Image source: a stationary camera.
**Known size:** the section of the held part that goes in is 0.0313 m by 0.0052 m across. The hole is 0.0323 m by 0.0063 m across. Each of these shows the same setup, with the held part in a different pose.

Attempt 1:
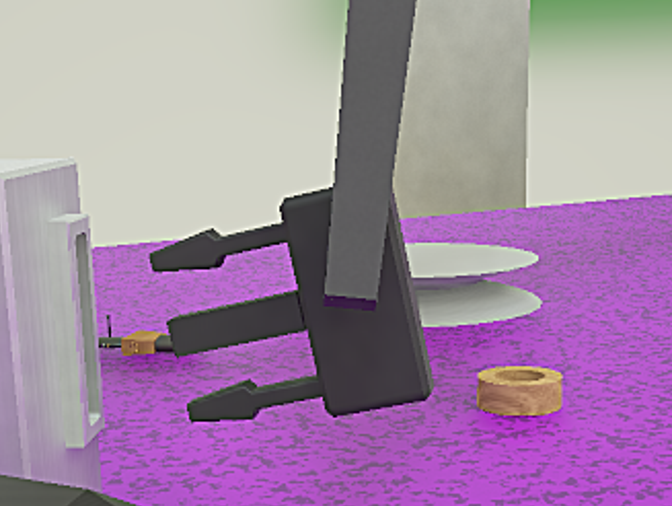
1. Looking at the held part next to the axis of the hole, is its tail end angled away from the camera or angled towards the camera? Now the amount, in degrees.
Towards, 6°
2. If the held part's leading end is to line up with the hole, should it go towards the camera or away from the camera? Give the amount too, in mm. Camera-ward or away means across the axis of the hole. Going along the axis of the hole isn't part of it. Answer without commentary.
Away, 4.4 mm
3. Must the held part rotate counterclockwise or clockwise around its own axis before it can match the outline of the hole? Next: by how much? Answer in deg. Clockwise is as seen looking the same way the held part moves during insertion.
Counterclockwise, 3°
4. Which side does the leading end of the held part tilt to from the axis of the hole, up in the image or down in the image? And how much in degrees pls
Down, 11°

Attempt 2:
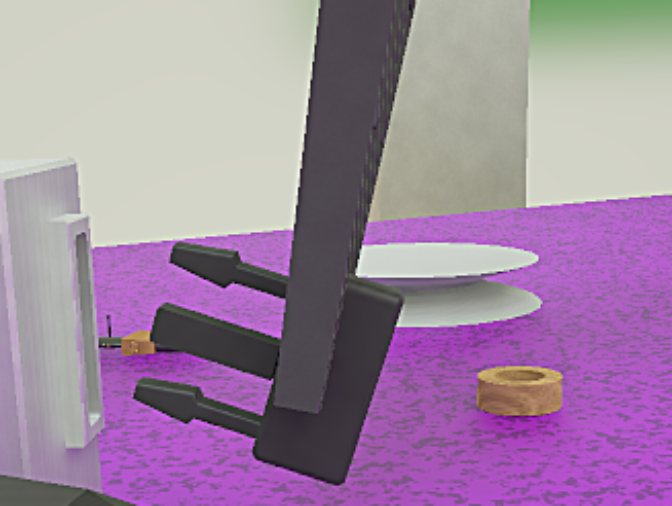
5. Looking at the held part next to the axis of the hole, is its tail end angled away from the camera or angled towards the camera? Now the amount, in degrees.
Away, 4°
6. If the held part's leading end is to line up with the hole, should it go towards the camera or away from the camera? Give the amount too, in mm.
Towards, 6.5 mm
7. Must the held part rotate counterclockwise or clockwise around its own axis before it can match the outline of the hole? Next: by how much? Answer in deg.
0°
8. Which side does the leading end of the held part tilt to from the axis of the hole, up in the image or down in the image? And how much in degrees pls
Up, 18°

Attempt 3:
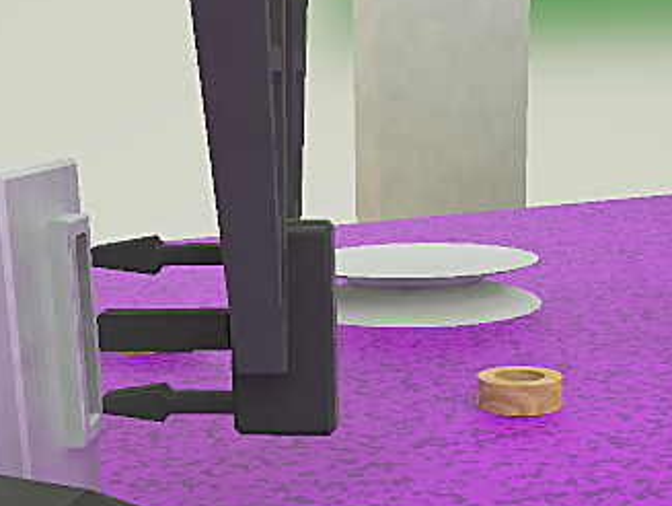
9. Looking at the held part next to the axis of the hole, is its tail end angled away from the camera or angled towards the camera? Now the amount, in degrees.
0°
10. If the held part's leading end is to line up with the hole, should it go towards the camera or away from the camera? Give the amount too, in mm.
0.0 mm
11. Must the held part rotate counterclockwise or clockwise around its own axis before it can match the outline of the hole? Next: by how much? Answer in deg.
0°
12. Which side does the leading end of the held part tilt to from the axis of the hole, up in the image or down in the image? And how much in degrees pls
0°

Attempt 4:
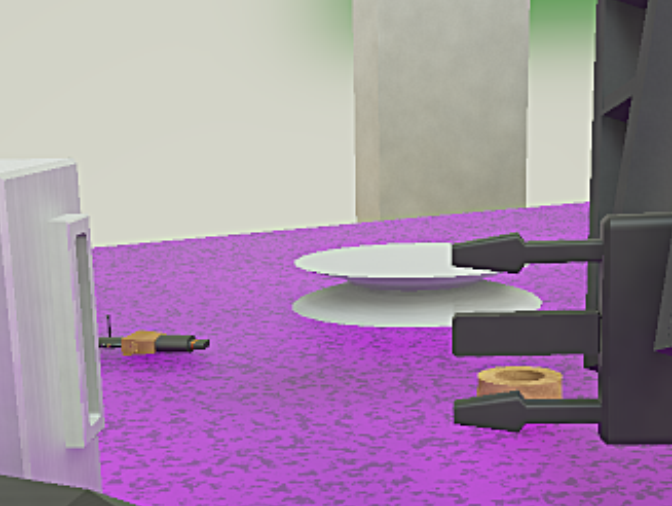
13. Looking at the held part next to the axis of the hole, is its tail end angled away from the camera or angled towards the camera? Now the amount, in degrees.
Towards, 2°
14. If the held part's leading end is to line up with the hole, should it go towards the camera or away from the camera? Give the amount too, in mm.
Away, 4.6 mm
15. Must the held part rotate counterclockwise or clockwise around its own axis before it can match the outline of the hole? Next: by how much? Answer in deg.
Counterclockwise, 3°
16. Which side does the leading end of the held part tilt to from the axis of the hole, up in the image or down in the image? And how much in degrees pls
Down, 1°

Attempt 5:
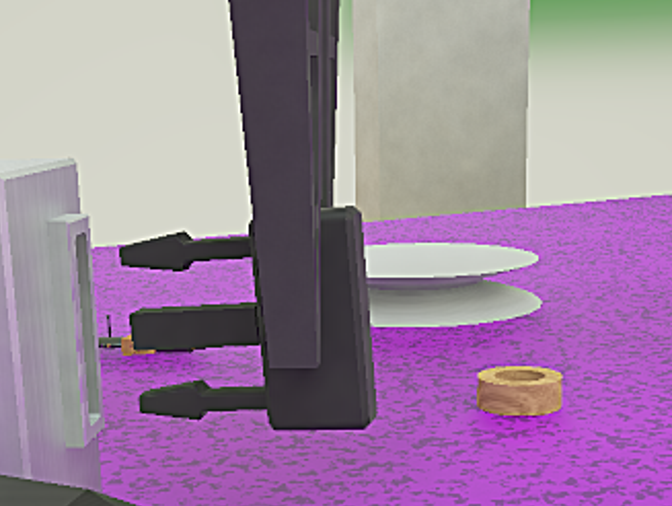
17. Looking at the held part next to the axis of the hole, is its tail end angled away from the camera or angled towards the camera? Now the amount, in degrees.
Towards, 8°
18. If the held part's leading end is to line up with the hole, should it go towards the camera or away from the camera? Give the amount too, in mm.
Towards, 0.4 mm
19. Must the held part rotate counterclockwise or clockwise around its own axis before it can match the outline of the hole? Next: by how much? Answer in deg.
0°
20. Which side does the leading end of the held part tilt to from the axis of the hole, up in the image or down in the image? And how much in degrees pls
Down, 2°

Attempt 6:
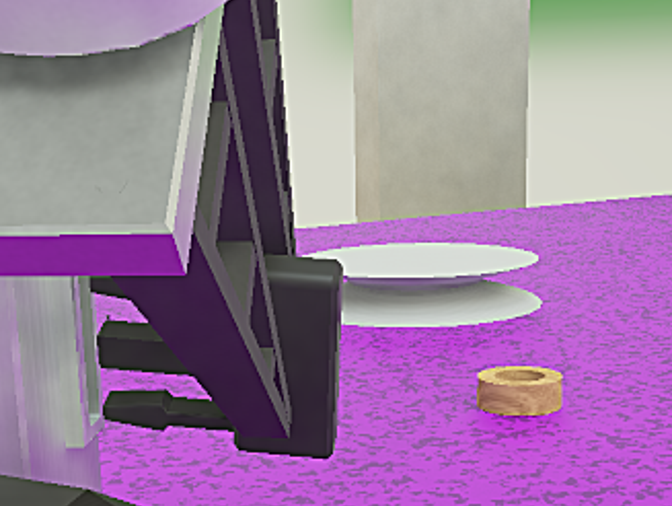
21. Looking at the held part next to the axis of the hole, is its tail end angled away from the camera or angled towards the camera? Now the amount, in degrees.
Away, 1°
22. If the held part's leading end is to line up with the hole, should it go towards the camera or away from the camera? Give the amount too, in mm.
Away, 3.2 mm
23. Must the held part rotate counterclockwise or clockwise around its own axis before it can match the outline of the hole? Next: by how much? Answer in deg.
Clockwise, 20°
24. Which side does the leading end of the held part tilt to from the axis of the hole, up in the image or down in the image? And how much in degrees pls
Up, 5°

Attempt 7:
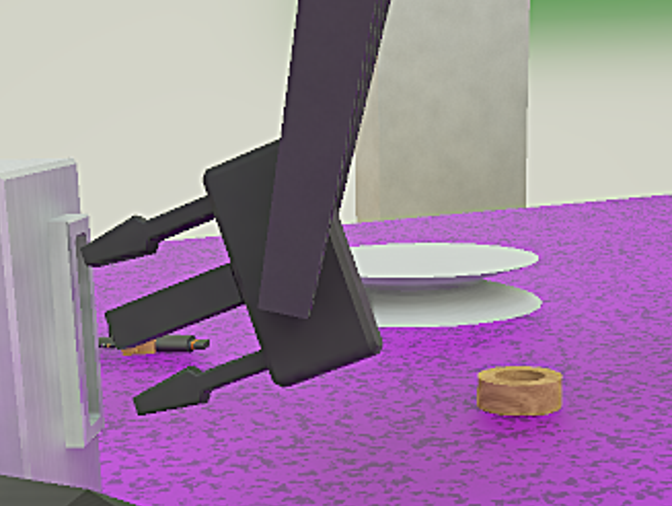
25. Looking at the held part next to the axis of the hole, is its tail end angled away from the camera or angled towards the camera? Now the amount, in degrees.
Towards, 7°
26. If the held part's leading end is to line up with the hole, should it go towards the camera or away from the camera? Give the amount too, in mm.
Away, 10.7 mm
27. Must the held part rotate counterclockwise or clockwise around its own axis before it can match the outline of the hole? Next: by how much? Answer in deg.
Counterclockwise, 12°
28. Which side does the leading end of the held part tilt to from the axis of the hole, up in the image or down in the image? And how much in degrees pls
Down, 20°
